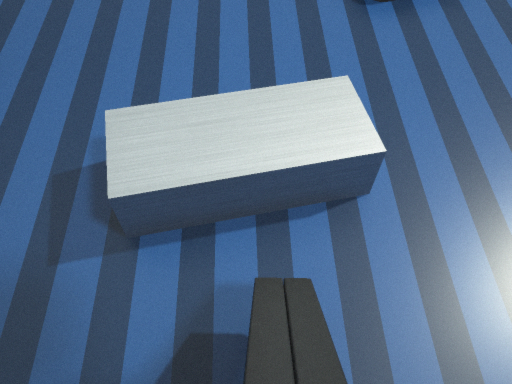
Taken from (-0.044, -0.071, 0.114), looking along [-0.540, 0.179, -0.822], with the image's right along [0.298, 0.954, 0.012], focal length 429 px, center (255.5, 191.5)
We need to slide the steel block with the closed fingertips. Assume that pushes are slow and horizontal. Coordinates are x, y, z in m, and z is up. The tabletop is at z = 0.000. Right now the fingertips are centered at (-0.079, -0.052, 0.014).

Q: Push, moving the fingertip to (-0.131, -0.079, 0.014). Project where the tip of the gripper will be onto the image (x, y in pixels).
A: (139, 160)

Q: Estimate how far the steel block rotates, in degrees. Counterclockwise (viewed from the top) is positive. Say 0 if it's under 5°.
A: -26

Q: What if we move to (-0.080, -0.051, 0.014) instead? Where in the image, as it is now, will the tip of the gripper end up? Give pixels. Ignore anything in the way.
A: (286, 288)

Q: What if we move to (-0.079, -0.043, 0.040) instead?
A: (335, 233)

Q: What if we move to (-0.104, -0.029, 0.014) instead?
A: (329, 191)

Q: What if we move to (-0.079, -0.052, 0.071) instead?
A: (308, 138)
